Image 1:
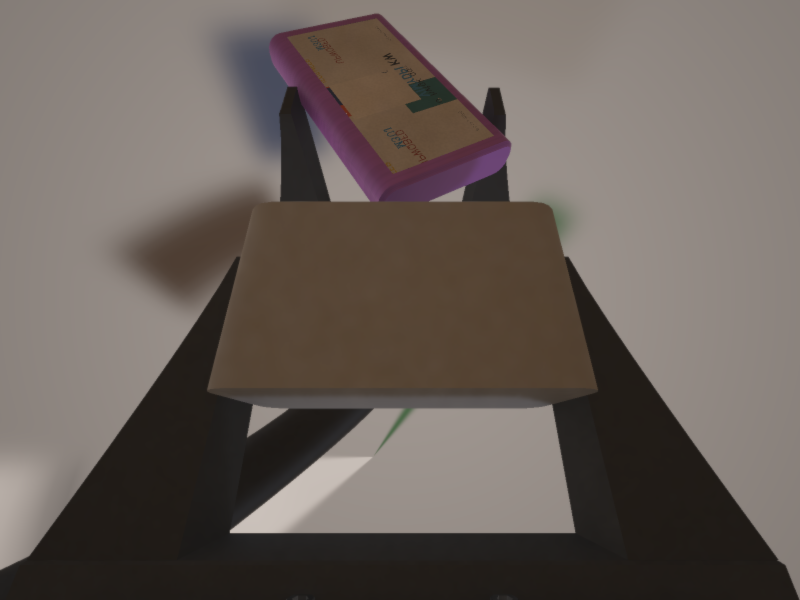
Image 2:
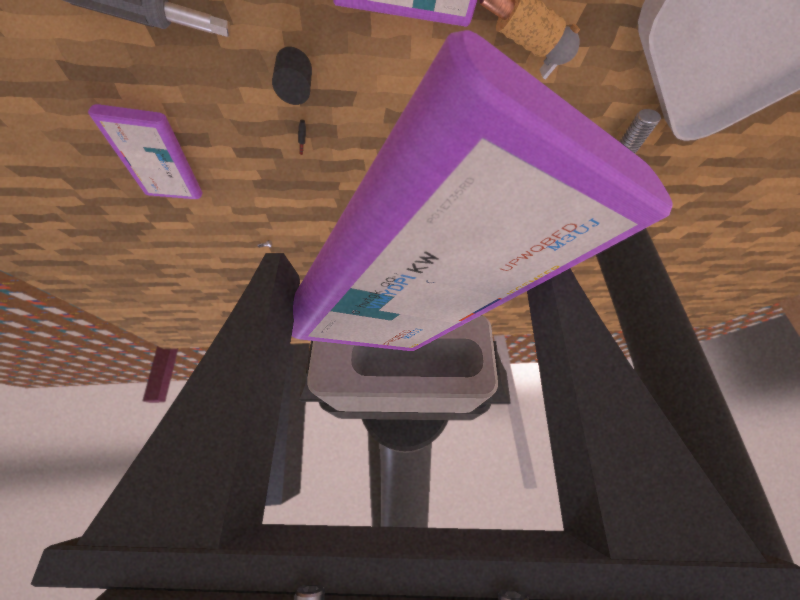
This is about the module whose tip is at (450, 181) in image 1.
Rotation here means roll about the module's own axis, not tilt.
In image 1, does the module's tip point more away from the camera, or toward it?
toward
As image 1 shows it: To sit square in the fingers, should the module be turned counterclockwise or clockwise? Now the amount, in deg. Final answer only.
counterclockwise, 6°
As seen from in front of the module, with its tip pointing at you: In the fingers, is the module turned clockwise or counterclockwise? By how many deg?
clockwise, 6°
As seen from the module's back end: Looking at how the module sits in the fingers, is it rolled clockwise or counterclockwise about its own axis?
counterclockwise
